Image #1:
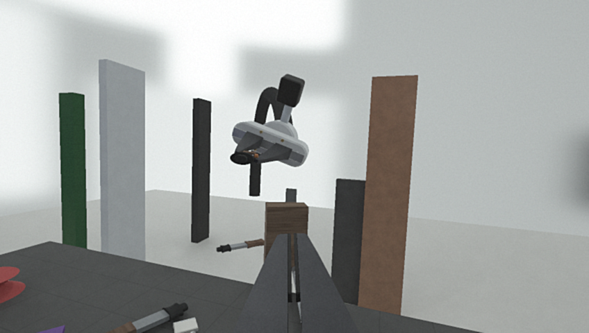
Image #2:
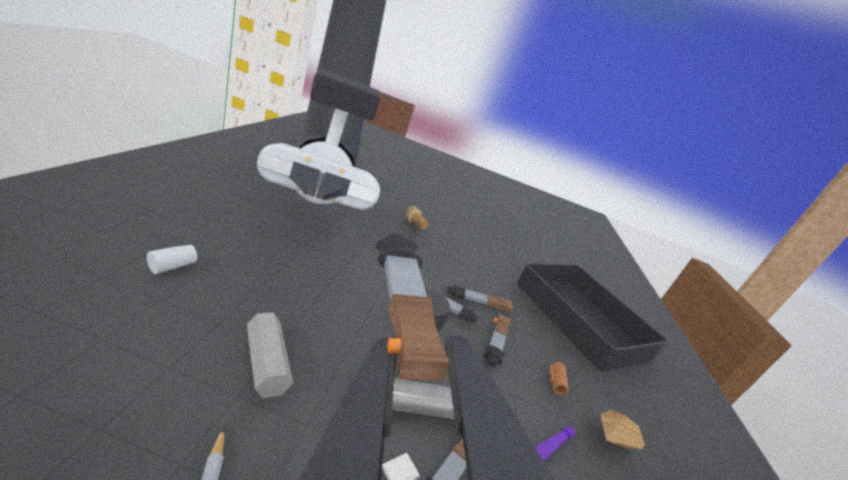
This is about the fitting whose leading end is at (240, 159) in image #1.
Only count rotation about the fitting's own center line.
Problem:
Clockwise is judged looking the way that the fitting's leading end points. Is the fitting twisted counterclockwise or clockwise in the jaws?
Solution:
clockwise
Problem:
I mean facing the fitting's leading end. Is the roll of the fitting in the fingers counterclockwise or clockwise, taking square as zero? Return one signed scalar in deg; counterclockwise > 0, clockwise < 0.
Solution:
+16
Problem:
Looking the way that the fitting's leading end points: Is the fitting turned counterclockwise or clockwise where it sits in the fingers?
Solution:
clockwise
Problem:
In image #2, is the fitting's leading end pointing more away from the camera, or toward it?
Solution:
away
